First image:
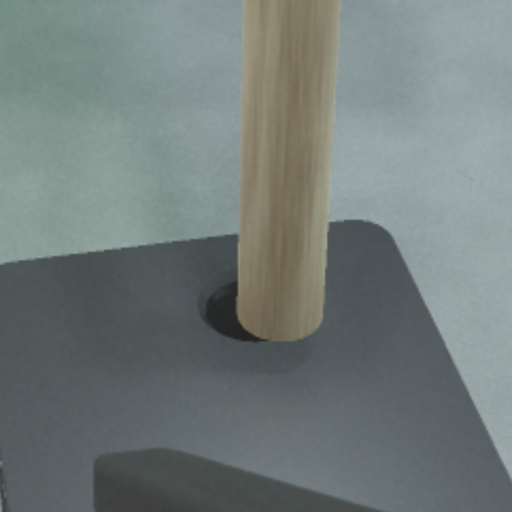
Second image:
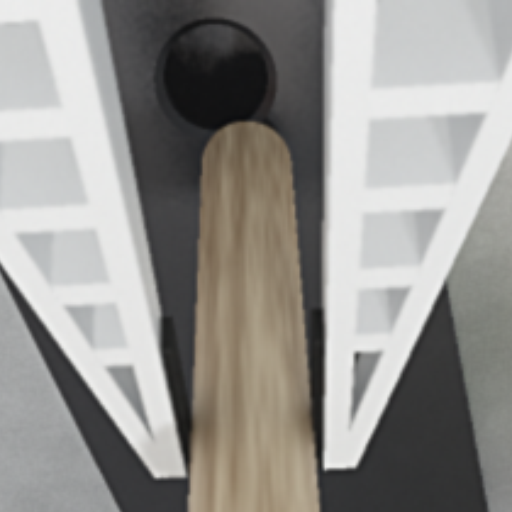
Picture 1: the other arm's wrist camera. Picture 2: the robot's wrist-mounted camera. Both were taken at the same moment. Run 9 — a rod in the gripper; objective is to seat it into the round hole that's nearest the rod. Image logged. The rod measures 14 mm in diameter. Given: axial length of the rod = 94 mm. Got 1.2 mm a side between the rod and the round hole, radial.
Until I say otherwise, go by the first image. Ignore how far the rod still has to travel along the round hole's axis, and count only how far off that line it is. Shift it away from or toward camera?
Away

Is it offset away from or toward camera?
Toward

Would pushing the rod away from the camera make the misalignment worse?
No

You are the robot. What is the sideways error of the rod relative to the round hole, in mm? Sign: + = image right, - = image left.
+4.5 mm

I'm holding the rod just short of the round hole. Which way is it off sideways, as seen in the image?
Right.
